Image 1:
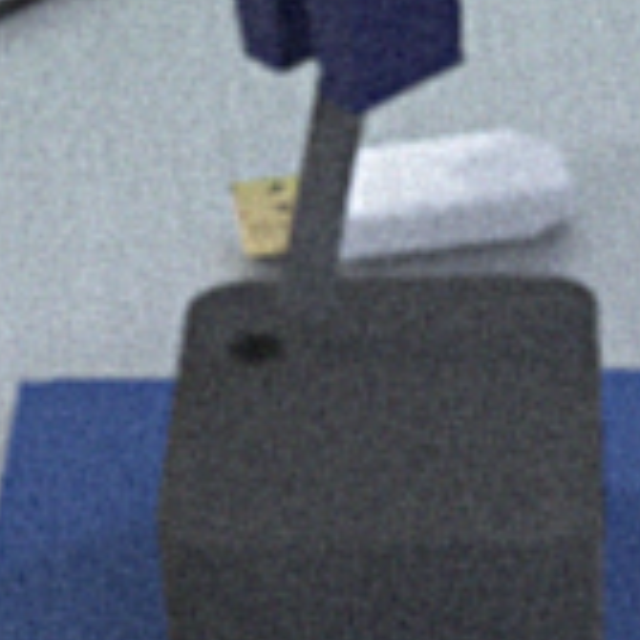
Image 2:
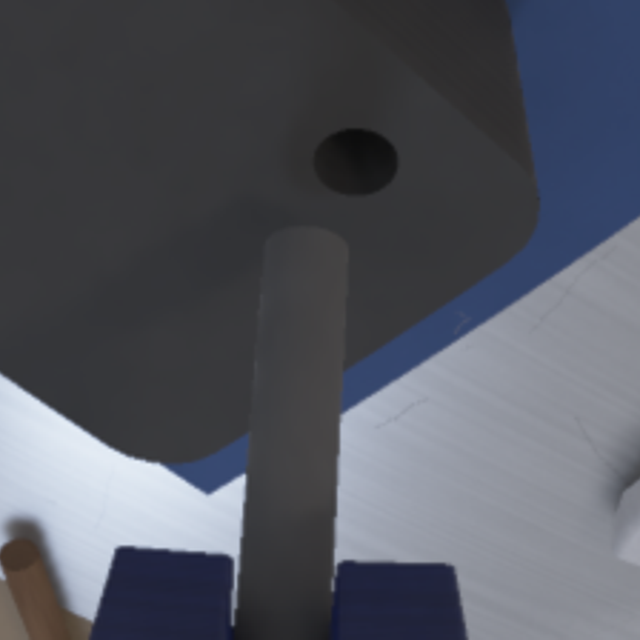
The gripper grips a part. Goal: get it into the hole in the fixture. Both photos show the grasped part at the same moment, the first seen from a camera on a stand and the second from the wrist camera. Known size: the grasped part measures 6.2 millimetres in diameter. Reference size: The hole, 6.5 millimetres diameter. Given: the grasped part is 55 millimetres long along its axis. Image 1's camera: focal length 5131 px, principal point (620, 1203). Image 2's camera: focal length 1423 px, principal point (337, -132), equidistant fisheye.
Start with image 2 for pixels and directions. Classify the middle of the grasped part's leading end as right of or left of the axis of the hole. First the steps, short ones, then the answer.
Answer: Tip at (306, 248), hole at (355, 162)
Gap along the axis ≈ 4.8 mm
Pushed straight in, it lands at (308, 207)
Its miss has a component of 45.3 px left
Scale that way ≈ 13.15 px/mm
Offset = 45.3 / 13.15 = 3.4 mm
Answer: left
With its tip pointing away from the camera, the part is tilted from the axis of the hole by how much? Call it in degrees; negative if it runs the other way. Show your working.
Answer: If it were straight, the part would be seen about 41° from end-on
It's seen about 59° from end-on
Its rear end leans 59 - 41 = 18° away from the camera, so its tip points toward the camera
Answer: -18
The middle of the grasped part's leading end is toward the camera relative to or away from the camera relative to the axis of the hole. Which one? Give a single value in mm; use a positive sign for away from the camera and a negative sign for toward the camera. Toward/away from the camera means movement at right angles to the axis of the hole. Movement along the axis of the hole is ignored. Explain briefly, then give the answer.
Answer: Image 2: tip at (306, 248), hole at (355, 162)
Image 1: tip at (302, 307), hole at (255, 348)
Let g be the gap along the axis, d the offset away from image 2's camera, and s the offset to the right in image 2
s ≈ -3.4 mm
In image 2 it looks 6.5 mm out along the axis: 0.61 g + 0.79 d + 0.02 s = 6.5
In image 1 it looks 4.2 mm out along the axis: 0.86 g + 0.31 d + 0.4 s = 4.2
Solving: g = 4.8 mm, d = 4.6 mm
Answer: 4.6
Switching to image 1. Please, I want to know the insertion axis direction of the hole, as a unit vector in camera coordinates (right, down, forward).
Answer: [0.03, 0.77, 0.64]
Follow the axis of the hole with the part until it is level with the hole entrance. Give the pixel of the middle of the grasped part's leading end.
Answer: (304, 344)
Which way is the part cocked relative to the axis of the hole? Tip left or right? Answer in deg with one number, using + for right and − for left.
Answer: -14
